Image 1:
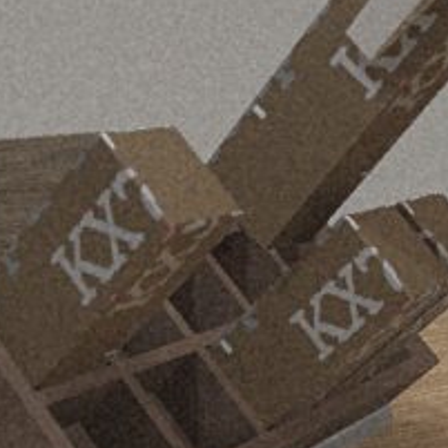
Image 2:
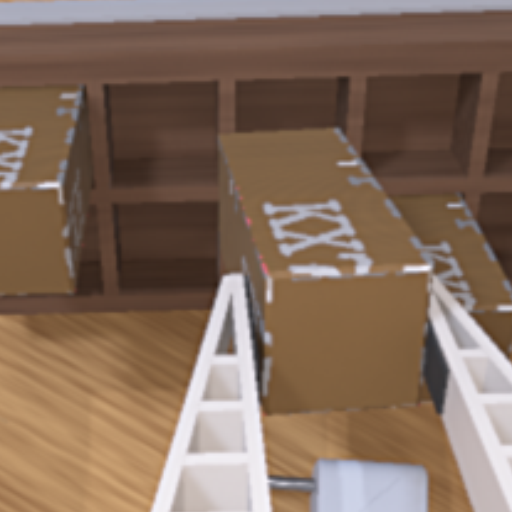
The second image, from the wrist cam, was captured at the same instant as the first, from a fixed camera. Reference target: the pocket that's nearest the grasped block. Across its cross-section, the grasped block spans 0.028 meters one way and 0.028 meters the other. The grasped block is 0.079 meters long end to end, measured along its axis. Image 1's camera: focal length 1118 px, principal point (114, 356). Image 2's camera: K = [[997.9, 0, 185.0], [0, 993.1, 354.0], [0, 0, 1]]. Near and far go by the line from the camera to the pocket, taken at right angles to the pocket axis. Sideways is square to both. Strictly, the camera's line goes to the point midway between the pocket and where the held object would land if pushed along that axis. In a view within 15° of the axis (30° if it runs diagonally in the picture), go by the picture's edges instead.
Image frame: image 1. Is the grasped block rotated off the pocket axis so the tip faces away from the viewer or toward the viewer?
Toward
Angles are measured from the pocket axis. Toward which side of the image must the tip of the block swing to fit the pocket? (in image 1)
Left
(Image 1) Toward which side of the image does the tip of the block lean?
Right
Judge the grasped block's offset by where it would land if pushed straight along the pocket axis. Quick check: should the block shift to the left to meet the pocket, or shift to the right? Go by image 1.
It should shift to the right.
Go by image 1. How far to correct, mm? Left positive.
-2 mm
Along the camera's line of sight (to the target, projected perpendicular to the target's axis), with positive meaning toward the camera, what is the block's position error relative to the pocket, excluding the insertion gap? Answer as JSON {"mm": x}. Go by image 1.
{"mm": 6}
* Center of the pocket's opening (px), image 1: (193, 286)
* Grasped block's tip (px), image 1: (252, 212)
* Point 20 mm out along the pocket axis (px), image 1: (234, 243)
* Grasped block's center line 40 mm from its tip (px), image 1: (344, 98)
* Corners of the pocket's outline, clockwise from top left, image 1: (134, 255), (192, 241), (250, 316), (195, 335)
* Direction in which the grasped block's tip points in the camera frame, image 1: [-0.53, 0.67, 0.53]
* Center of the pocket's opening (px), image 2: (290, 133)
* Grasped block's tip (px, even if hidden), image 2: (276, 187)
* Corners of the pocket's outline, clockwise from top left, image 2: (234, 79), (350, 76), (343, 182), (234, 186)
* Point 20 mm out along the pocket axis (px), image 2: (298, 163)
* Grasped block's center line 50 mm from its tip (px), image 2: (315, 273)
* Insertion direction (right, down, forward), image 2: [-0.01, -0.57, 0.82]
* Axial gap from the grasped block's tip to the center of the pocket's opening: 34 mm
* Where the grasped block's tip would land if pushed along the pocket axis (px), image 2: (266, 133)
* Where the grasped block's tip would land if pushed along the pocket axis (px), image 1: (180, 289)
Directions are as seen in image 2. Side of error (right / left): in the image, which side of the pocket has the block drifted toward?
Left
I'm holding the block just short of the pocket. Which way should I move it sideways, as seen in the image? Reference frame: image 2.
Right.
